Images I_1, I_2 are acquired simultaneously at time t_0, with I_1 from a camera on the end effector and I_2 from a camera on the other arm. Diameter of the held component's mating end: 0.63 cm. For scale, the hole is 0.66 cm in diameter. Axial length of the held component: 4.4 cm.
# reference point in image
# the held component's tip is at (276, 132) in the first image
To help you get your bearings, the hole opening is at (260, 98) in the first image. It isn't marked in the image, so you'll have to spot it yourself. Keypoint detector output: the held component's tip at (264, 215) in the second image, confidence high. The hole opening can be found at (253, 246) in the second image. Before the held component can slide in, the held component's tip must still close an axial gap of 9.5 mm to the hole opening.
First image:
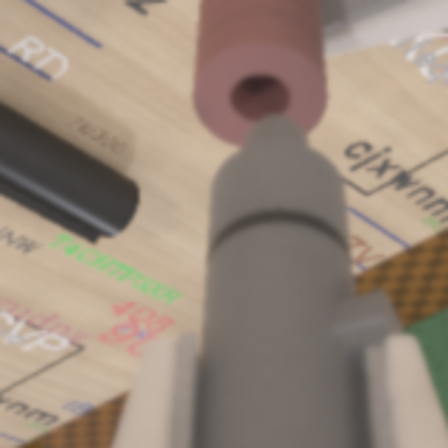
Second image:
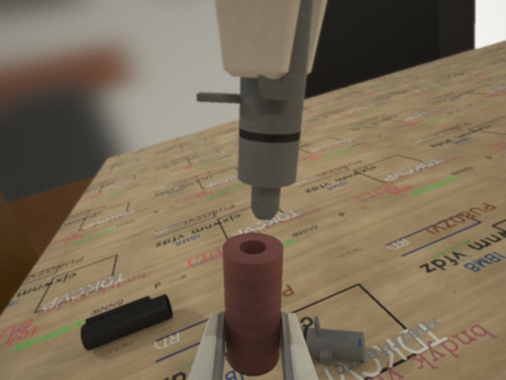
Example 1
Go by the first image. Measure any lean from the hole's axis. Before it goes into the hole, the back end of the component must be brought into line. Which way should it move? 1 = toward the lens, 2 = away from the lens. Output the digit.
2
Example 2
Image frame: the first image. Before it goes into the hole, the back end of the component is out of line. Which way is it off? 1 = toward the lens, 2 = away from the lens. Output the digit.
1
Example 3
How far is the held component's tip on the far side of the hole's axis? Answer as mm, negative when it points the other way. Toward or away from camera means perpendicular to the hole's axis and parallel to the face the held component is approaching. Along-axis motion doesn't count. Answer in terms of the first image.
-3.4
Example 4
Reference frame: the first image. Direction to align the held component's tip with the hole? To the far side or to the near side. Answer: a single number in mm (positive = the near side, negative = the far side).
-3.4
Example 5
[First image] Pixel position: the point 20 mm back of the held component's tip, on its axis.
(279, 284)
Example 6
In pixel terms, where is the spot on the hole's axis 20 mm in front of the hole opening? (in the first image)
(260, 237)
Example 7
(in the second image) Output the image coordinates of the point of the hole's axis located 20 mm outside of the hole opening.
(253, 166)
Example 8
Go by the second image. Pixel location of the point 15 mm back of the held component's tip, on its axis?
(268, 149)
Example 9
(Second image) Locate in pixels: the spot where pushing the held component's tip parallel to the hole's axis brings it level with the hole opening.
(263, 253)
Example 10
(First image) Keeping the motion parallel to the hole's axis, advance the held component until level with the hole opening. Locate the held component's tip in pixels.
(275, 72)
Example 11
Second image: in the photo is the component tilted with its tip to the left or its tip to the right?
left
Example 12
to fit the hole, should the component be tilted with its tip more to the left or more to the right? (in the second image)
right
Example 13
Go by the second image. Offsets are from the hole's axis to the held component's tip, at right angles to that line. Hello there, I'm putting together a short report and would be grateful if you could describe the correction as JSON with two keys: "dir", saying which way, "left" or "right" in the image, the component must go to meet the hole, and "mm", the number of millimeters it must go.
{"dir": "left", "mm": 2.6}
